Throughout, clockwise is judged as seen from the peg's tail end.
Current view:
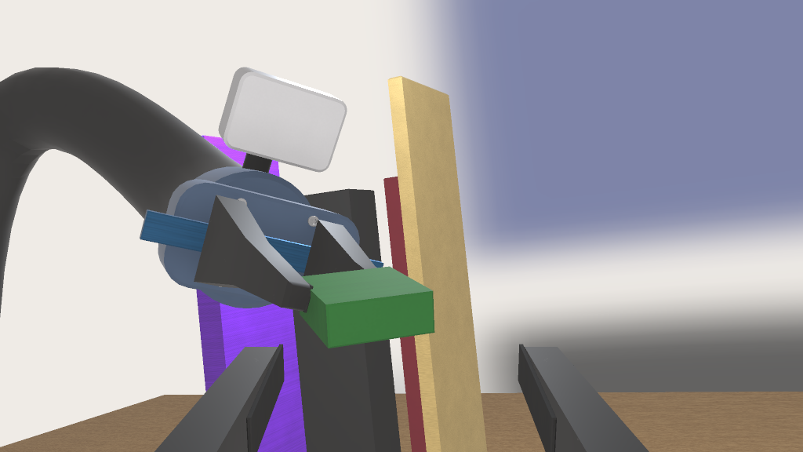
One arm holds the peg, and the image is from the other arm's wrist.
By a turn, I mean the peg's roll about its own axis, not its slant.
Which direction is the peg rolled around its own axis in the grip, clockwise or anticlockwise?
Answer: Clockwise
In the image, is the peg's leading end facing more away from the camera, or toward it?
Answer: Toward
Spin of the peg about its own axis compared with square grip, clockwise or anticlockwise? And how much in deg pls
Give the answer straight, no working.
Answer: 19° clockwise
